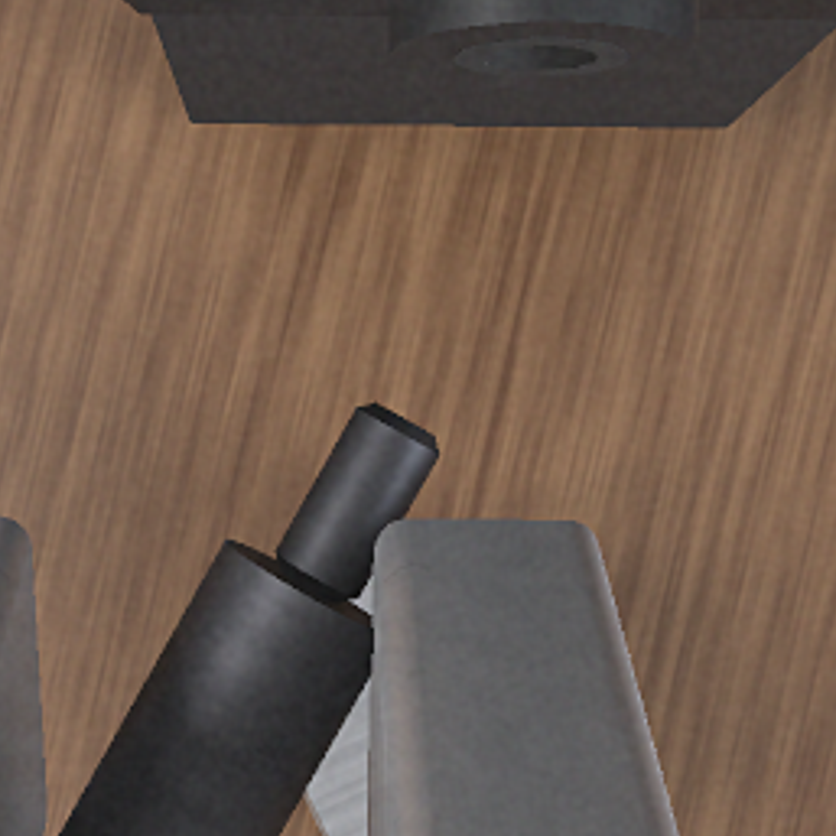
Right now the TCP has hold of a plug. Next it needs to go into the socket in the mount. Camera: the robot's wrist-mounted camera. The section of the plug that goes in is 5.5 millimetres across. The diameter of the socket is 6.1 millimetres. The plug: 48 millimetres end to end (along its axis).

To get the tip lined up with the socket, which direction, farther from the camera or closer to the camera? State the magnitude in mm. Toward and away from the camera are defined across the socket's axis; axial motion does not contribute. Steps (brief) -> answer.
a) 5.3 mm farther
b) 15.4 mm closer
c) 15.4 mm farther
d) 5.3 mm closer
Tip at (405, 418), socket at (541, 57)
Gap along the axis ≈ 19.3 mm
Pushed straight in, it lands at (408, 79)
Its miss has a component of 20.6 px farther from the camera
Scale that way ≈ 3.87 px/mm
Offset = 20.6 / 3.87 = 5.3 mm
=> d

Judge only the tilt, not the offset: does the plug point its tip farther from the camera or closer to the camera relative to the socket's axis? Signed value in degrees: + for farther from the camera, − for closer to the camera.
-1

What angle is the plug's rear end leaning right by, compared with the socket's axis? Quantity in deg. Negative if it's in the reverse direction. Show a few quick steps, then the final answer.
Tip at (405, 418)
20 mm back along its center line: (232, 723)
If it were straight, that would be at (402, 771)
The difference has a component of 170.6 px left
At about 17.51 px/mm, that's 170.6 / 17.51 = 9.7 mm
Its rear end leans asin(9.7 / 20) = 29° that way, so its tip points right
=> -29
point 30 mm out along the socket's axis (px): (536, 615)
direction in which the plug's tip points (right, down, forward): [0.49, -0.87, -0.04]
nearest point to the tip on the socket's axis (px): (538, 415)
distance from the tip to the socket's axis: 9.1 mm
